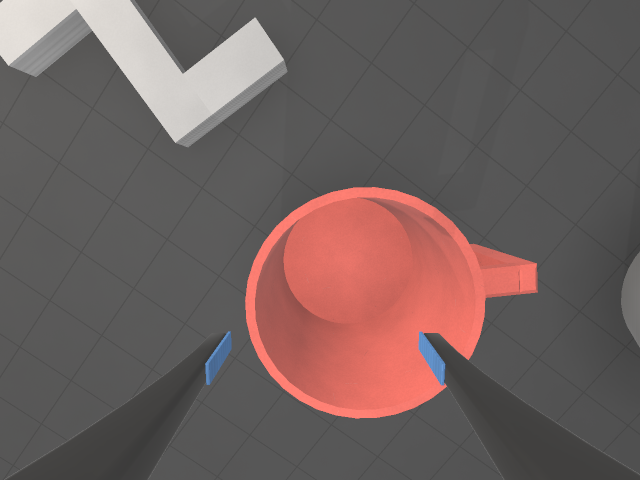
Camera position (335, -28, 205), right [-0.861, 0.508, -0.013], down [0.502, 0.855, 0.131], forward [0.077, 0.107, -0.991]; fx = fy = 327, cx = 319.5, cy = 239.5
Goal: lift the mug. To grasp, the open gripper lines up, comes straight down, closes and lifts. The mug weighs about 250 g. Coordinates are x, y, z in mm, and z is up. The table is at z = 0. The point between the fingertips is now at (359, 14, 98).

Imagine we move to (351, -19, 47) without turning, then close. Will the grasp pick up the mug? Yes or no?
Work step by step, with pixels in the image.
Open fingertips: (239, 230) and (371, 229)
Their height above the table: 47 mm
Way in: clear.
The fingers overlap it by 43 mm from their tips.
Width at the pads: 10 mm
Once gripped, the pads press on it about 10° from head-on.
Weight: about 250 g
Center of mass: (363, 273), 46 mm horizontally from the middle of where it's gripped
The pads can hold that.
Answer: Yes

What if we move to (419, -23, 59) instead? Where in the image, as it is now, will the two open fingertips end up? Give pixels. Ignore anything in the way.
(104, 301) and (242, 300)

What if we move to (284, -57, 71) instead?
(318, 64) and (485, 62)

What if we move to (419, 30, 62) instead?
(164, 396) and (300, 396)

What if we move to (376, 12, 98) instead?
(186, 358) and (371, 358)

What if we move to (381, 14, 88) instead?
(191, 355) and (359, 355)

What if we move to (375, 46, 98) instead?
(242, 435) and (421, 436)

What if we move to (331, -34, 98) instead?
(226, 174) and (426, 172)
